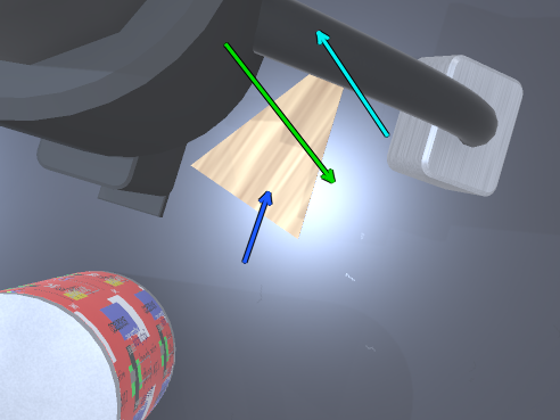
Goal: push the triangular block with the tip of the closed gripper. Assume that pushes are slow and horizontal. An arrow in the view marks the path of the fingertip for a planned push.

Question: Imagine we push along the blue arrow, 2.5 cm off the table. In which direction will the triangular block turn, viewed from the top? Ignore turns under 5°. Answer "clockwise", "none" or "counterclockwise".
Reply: none
